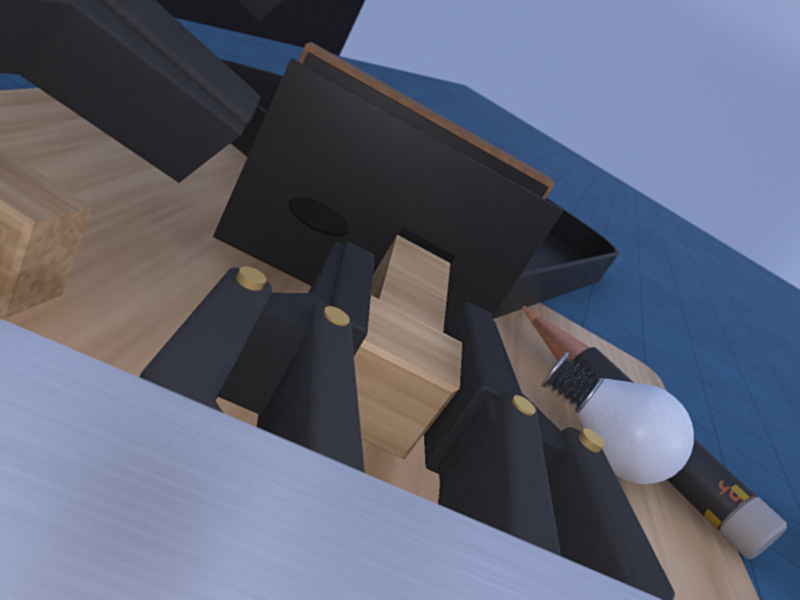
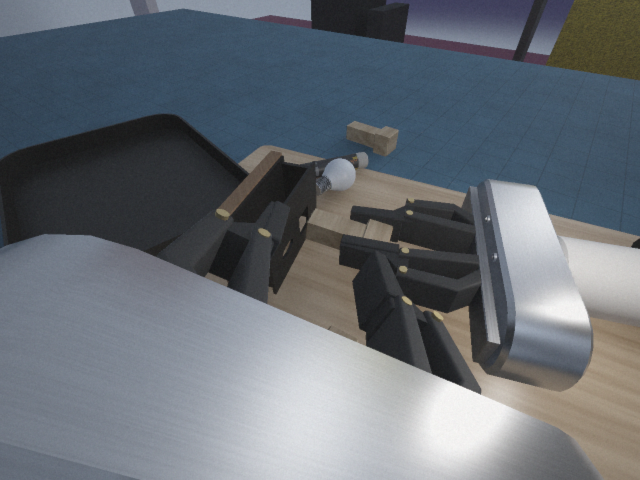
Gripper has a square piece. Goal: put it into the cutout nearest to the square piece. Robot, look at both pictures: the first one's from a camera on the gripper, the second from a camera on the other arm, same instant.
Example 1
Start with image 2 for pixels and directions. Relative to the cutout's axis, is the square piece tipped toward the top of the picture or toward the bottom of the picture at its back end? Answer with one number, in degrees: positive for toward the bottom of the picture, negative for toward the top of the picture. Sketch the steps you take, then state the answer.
Tip at [309, 223]
20 mm back along its center line: [335, 231]
If it were straight, that would be at [336, 229]
The difference has a component of 2.9 px toward the bottom of the picture
At about 1.43 px/mm, that's 2.9 / 1.43 = 2.0 mm
Its back end leans asin(2.0 / 20) = 6° that way, so its tip points toward the top of the picture
Answer: 6
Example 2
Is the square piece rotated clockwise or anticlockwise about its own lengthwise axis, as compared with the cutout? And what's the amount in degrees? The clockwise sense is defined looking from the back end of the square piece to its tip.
clockwise, 1 deg
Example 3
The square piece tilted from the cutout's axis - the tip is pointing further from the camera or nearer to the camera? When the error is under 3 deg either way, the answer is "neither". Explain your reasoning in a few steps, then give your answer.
If it were straight, the square piece would be seen about 74° from end-on
It's seen about 78° from end-on
Its back end leans 78 - 74 = 4° further from the camera, so its tip points nearer to the camera
Answer: nearer
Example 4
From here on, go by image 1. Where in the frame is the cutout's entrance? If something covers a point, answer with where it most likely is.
[414, 266]
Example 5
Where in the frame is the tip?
[409, 270]
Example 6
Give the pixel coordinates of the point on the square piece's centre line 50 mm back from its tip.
[385, 384]
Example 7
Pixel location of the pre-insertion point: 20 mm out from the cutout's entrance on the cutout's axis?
[412, 295]
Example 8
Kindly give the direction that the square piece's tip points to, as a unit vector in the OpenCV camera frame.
[0.11, -0.51, 0.86]
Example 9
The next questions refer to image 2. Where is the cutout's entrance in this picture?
[304, 220]
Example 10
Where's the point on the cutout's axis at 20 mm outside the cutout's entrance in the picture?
[330, 226]
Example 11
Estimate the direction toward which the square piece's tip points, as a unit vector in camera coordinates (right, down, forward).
[-0.94, -0.31, 0.14]
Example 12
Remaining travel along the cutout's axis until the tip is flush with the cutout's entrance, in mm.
4.4 mm
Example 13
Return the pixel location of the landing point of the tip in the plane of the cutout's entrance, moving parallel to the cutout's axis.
[303, 221]
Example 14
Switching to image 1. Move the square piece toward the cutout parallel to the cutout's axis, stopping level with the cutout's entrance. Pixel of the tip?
[410, 264]
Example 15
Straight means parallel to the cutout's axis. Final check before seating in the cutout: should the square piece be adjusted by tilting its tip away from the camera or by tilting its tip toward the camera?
It should be adjusted by tilting its tip 7° away from the camera.
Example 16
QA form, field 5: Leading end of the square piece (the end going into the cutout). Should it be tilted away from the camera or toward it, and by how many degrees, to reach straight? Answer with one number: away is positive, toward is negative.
7°
